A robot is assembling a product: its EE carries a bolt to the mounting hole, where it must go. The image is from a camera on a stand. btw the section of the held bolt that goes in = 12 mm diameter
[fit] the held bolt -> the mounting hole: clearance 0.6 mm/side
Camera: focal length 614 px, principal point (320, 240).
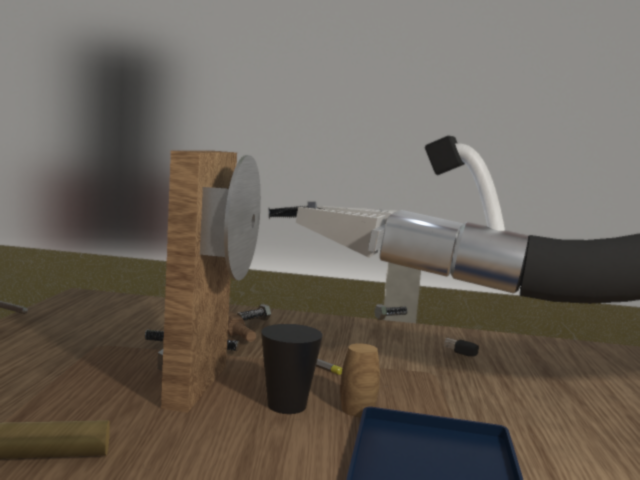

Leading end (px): (268, 213)
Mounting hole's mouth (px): (253, 220)
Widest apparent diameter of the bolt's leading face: 12 px
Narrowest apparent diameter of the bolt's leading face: 1 px
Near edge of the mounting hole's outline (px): (251, 220)
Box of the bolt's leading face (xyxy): [268, 207, 268, 219]
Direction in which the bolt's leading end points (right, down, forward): [-1.00, 0.05, -0.04]
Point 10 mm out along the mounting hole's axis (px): (263, 221)

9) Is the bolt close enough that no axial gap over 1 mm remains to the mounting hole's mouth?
No
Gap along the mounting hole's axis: 11.7 mm
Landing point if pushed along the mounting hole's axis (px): (256, 212)

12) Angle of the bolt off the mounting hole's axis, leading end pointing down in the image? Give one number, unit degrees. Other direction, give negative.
+8

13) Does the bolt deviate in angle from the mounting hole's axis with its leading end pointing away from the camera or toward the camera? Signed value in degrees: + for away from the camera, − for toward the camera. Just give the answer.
-10

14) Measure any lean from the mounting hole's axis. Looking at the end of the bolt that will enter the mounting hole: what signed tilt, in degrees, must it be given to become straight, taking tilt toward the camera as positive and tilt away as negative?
-10°

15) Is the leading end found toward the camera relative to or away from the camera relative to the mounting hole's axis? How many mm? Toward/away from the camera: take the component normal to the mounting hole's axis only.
Hard to tell from this view: somewhere between 5.0 mm away and 22.0 mm away. A closer look or another angle would help.
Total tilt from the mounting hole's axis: 13°
